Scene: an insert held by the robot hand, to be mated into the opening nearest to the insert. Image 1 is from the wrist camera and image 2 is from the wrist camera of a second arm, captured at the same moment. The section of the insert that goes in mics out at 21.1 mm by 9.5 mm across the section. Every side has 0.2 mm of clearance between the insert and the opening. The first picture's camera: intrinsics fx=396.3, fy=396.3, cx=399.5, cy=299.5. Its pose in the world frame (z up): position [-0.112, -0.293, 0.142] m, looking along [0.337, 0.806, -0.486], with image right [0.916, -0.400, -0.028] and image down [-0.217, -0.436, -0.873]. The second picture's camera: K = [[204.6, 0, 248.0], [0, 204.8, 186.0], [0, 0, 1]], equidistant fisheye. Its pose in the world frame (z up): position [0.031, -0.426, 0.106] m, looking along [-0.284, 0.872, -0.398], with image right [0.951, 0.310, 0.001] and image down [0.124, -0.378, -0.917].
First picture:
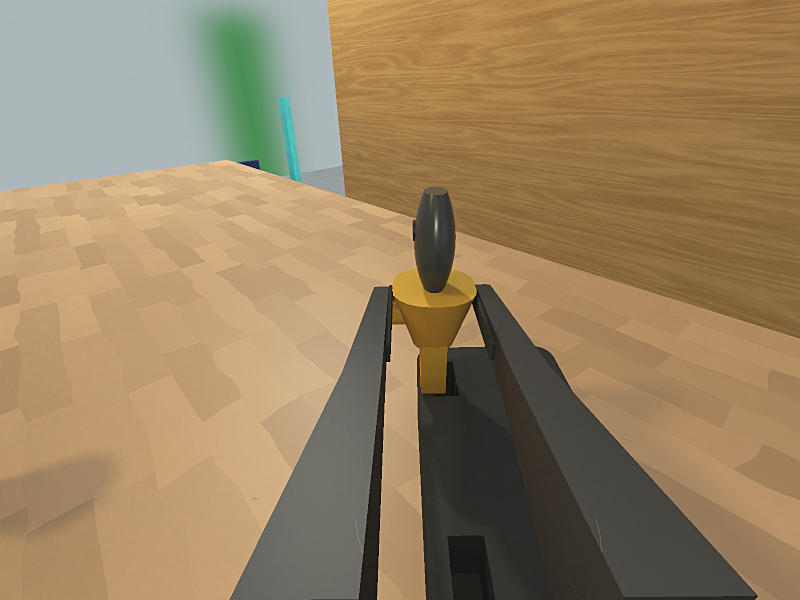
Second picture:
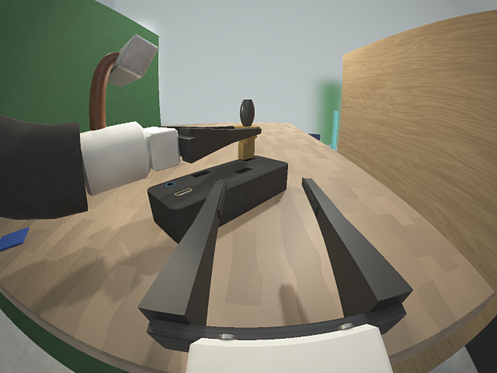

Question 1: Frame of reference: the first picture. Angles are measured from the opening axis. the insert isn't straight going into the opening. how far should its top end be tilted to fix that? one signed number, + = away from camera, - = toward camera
-1.7°
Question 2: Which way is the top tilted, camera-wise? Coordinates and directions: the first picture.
Away from the camera.
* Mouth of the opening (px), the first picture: (443,378)
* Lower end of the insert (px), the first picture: (431,377)
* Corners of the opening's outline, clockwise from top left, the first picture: (430,362), (452,361), (458,396), (433,396)
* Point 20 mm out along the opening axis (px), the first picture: (445,337)
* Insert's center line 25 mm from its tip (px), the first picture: (432,325)
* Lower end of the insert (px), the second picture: (246,157)
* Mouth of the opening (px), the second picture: (249,159)
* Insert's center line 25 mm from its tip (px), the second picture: (246,139)
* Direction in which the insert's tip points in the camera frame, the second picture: [-0.03, 0.92, 0.38]
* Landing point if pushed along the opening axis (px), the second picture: (246,158)
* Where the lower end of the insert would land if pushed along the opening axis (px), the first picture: (431,377)
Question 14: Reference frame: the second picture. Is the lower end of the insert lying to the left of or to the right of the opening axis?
Left
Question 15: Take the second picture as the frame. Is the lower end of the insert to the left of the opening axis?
Yes
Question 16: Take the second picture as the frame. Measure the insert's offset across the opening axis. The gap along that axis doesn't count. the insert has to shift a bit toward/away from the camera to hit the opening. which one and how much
toward, 3.4 mm
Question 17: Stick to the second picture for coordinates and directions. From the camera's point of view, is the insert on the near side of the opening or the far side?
The far side.
